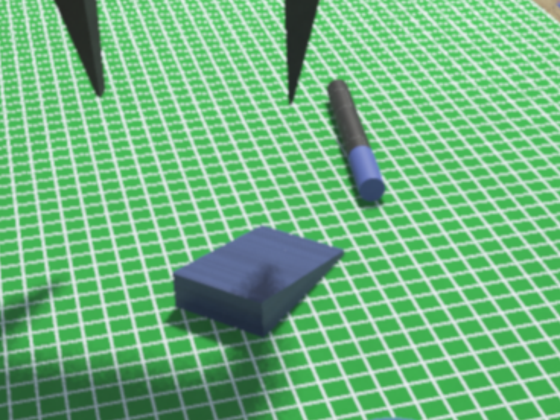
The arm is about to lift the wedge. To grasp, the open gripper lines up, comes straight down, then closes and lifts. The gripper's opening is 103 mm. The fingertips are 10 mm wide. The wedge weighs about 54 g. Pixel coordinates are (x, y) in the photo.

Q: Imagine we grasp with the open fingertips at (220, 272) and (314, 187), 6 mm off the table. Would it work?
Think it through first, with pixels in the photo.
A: Way in: a finger hits the wedge at (211, 257).
Answer: No
